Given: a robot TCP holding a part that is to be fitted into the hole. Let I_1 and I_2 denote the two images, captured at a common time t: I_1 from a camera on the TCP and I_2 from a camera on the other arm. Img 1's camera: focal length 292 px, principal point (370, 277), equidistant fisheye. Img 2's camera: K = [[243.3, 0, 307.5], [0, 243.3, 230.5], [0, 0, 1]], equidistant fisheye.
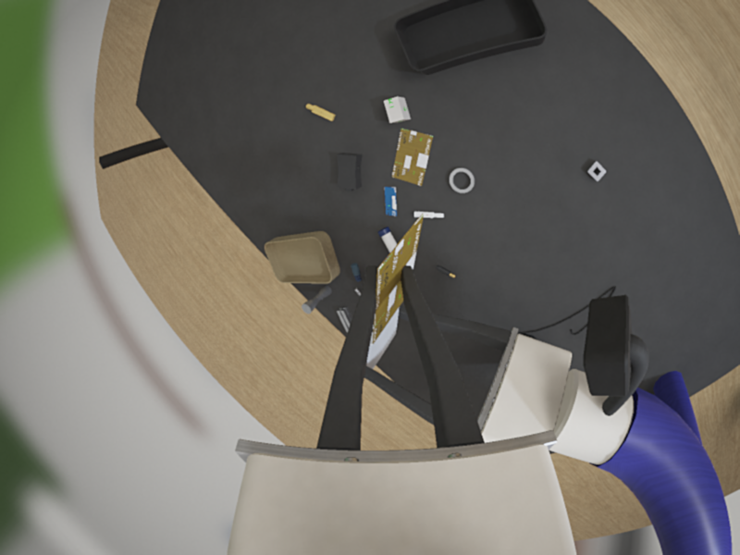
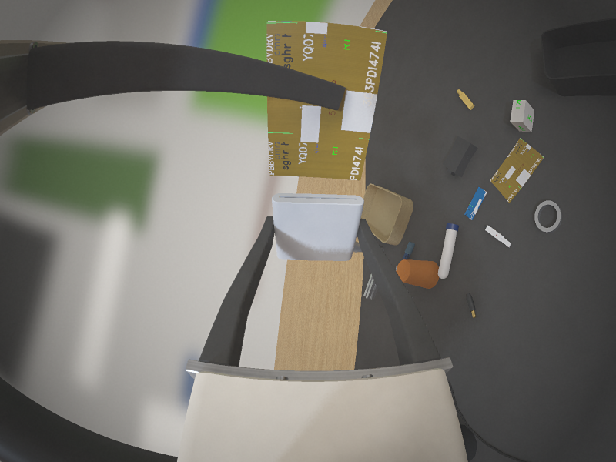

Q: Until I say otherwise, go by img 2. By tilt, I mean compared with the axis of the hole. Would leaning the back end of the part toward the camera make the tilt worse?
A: Yes

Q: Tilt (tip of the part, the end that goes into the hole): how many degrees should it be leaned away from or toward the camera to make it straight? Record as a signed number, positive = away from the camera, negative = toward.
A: -1.7°

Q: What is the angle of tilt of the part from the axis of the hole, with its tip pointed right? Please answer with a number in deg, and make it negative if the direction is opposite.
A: -1.5

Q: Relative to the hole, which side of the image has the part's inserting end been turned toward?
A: Left

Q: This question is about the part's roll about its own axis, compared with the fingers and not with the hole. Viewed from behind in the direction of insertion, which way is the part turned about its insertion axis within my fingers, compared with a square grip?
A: Clockwise

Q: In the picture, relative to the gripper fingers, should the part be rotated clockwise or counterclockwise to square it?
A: It should be rotated counterclockwise.

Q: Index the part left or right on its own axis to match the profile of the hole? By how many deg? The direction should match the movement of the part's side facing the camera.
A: 0.8 degrees right

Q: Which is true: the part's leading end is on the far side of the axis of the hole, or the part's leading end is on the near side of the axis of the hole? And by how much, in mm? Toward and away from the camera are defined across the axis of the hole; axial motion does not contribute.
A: 13.8 mm to the near side

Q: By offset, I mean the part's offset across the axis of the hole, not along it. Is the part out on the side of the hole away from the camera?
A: No
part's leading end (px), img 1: (390, 318)
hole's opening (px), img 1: (377, 322)
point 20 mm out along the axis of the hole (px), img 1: (378, 310)
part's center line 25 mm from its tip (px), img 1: (393, 300)
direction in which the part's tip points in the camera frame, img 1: [-0.02, 0.63, 0.78]
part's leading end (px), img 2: (315, 177)
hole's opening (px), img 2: (318, 197)
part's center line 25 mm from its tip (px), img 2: (318, 138)
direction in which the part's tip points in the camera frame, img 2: [-0.05, 0.70, 0.71]
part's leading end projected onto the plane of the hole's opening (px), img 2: (313, 209)
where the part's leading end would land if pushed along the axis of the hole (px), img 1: (389, 332)
